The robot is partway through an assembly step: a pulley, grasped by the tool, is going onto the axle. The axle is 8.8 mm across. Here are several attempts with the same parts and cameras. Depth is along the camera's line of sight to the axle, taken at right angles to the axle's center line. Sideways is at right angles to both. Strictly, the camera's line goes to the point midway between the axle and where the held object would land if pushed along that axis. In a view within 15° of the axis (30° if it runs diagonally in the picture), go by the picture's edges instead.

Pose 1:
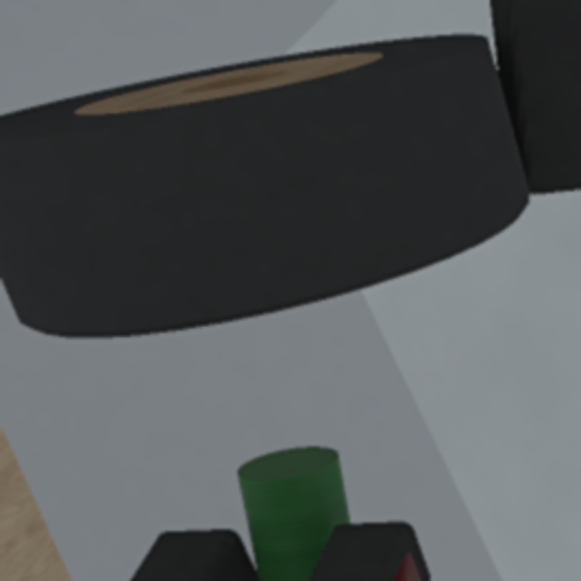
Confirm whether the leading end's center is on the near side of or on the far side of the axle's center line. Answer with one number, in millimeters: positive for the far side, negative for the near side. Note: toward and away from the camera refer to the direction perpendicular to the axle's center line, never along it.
6.8

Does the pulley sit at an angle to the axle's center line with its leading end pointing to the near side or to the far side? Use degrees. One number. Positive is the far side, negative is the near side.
1

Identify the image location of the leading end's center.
(294, 253)

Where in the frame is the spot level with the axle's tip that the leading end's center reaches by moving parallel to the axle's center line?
(326, 434)

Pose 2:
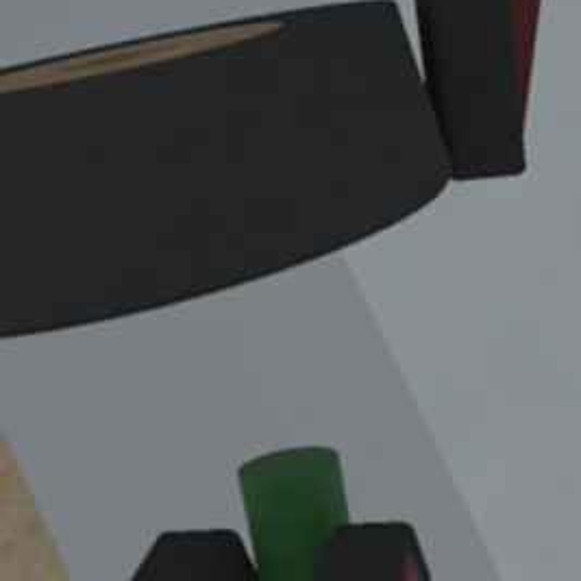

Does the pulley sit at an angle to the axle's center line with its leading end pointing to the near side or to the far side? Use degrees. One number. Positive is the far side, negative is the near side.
1

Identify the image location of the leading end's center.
(198, 241)

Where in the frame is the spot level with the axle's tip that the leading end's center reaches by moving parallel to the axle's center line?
(243, 464)

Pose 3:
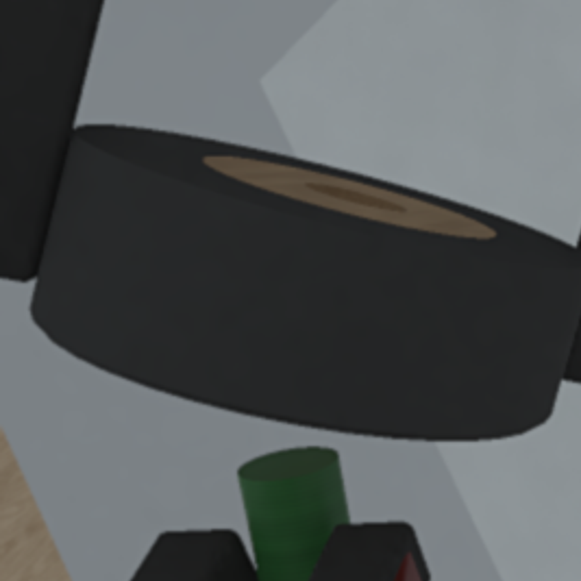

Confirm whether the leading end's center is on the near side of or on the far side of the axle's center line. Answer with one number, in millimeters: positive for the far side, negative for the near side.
2.5

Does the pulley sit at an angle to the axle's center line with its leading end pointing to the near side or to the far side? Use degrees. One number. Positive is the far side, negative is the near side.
0

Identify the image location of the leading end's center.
(312, 364)

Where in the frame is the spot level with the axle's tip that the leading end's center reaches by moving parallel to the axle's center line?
(327, 448)

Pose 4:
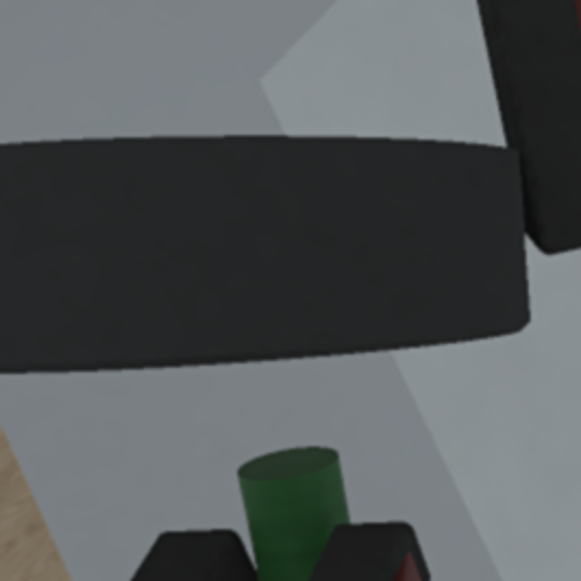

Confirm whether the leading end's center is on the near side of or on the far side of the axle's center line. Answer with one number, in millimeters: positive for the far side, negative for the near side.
-4.4

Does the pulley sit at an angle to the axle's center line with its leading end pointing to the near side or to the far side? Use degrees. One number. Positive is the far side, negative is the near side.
-11

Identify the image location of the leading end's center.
(266, 345)

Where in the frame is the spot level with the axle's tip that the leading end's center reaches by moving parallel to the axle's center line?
(291, 477)

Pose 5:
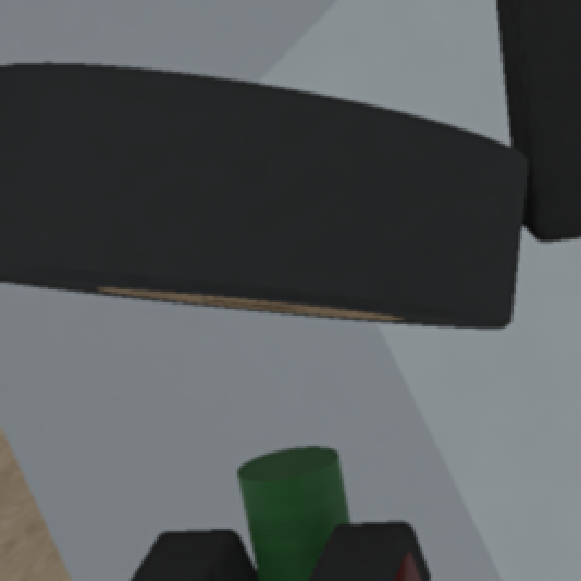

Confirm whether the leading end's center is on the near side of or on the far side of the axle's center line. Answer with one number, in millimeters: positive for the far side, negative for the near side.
3.0

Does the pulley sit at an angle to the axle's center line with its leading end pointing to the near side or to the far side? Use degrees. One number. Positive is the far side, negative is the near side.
-14

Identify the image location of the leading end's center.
(258, 305)

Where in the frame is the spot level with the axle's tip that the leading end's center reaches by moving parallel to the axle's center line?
(286, 453)

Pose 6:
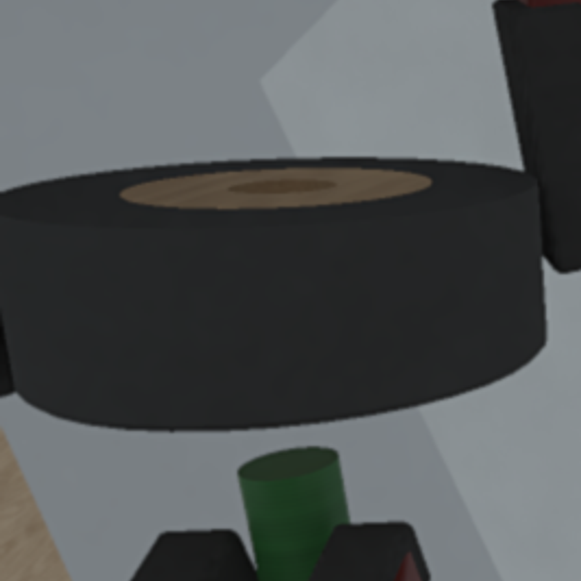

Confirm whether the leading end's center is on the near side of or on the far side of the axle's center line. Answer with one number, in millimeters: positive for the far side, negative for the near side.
3.6

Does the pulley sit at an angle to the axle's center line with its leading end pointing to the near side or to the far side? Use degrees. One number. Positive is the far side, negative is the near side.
0

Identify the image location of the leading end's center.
(303, 359)

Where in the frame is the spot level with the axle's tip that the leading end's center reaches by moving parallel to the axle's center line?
(319, 445)

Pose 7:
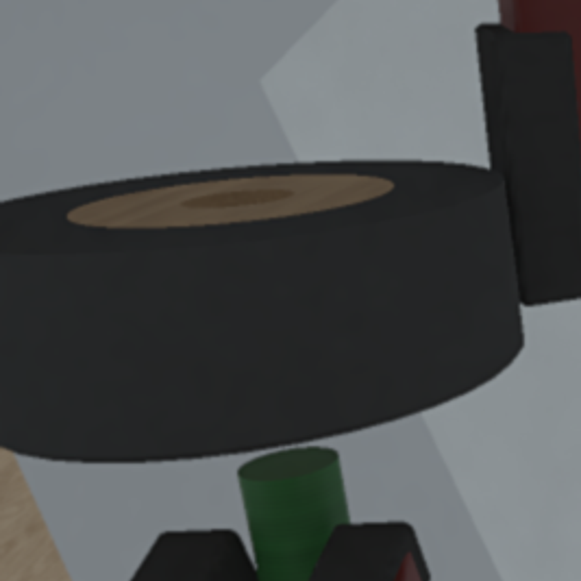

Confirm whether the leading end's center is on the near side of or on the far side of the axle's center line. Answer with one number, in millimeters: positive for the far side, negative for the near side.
0.0

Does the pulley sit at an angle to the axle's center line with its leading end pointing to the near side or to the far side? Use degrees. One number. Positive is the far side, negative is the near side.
0

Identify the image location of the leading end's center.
(272, 375)

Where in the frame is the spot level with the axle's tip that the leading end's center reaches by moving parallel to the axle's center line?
(288, 463)

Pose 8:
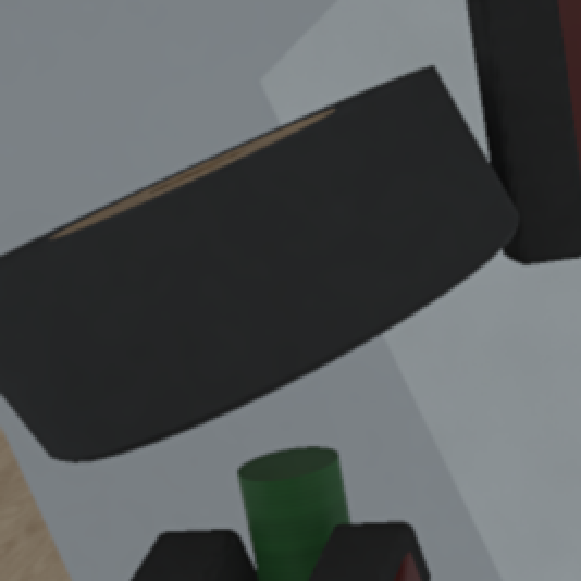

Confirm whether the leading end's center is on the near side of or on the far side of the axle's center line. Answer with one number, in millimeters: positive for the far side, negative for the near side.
2.3

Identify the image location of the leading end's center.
(302, 329)

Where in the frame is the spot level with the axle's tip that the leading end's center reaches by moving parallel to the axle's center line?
(324, 448)
